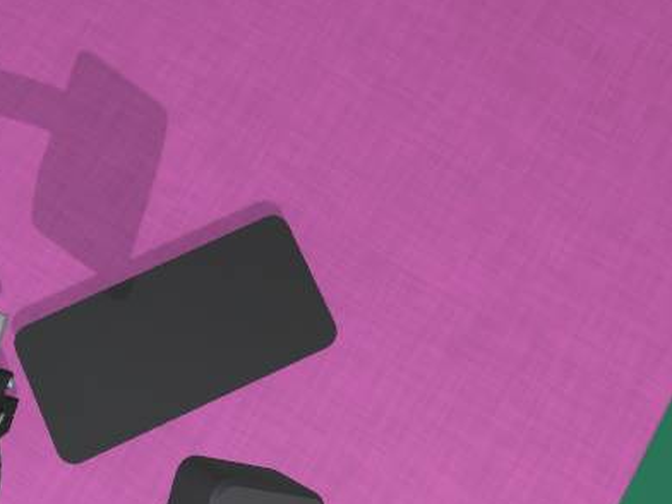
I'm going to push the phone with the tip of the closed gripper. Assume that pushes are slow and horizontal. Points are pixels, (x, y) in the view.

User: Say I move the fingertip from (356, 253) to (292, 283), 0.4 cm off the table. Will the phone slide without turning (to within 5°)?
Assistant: Yes.
